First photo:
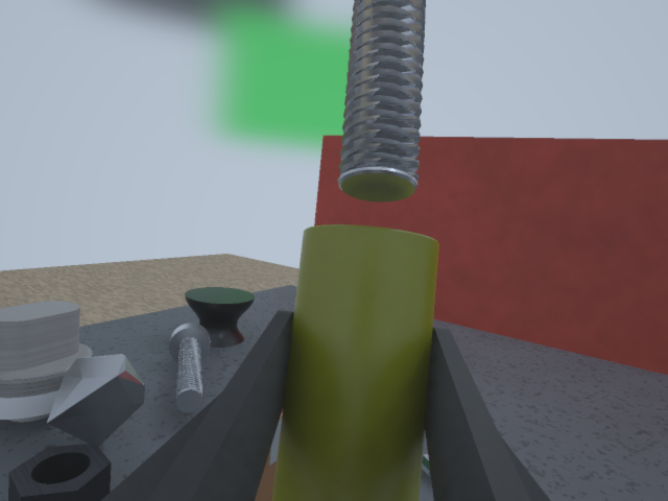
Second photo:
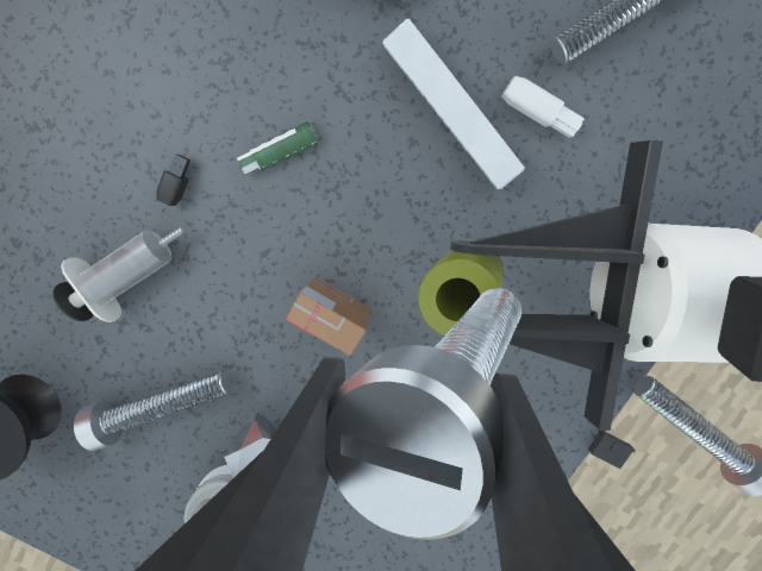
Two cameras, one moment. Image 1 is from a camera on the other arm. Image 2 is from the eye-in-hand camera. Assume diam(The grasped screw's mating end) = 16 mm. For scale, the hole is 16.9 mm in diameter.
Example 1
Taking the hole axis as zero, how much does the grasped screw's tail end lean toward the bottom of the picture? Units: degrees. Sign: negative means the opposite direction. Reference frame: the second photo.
+1
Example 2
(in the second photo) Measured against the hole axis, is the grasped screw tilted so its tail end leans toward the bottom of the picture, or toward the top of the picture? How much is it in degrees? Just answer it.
Down, 1°
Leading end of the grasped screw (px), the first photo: [377, 188]
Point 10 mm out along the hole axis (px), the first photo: [374, 195]
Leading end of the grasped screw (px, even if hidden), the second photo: [499, 309]
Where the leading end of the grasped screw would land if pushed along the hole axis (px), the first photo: [373, 226]
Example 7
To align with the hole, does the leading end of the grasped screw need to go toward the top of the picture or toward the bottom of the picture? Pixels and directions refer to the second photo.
Up
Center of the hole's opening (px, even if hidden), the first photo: [370, 237]
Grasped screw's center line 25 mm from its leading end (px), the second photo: [486, 328]
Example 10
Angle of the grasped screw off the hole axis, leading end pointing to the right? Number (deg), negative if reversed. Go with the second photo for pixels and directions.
+7
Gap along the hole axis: 7.4 mm
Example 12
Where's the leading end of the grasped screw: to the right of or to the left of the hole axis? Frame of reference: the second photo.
Right
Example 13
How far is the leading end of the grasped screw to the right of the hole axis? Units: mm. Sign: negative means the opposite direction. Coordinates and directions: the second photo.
+15.1
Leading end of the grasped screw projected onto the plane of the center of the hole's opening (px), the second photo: [499, 304]
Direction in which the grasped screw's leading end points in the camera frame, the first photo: [-0.09, 0.97, -0.24]
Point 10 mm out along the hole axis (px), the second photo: [455, 306]
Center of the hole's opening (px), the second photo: [458, 300]
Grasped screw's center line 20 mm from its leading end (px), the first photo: [383, 98]
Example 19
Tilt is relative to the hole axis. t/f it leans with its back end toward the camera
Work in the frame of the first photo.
false
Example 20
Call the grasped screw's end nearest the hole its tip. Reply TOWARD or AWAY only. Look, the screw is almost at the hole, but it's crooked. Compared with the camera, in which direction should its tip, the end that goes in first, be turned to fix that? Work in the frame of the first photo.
AWAY
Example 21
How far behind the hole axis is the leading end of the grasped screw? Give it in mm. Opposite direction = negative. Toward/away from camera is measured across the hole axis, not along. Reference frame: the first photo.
-15.1
